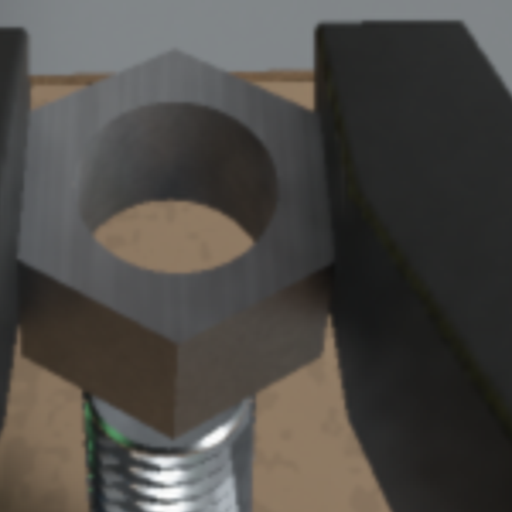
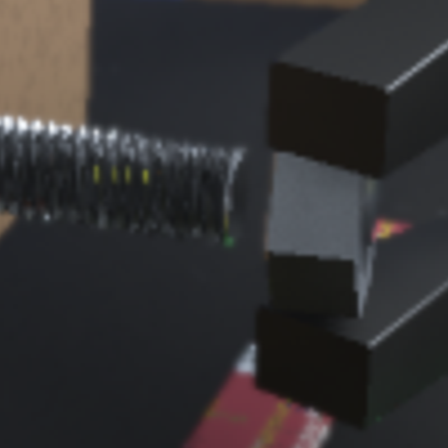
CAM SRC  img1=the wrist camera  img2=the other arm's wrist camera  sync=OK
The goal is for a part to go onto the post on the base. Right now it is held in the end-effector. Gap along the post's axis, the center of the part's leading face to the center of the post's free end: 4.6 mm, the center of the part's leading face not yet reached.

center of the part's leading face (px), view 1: [171, 282]
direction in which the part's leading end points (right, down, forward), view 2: [-0.97, -0.05, 0.22]
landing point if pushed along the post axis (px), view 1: [172, 333]
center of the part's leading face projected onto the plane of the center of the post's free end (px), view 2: [234, 205]

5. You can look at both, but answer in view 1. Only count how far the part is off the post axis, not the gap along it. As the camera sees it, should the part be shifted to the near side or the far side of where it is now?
the near side

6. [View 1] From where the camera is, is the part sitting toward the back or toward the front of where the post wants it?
back
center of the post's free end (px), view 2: [239, 198]
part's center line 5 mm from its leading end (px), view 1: [174, 225]

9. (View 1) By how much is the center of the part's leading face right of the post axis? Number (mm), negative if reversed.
0.2
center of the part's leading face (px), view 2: [280, 211]
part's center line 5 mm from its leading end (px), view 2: [331, 216]
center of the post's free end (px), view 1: [168, 370]
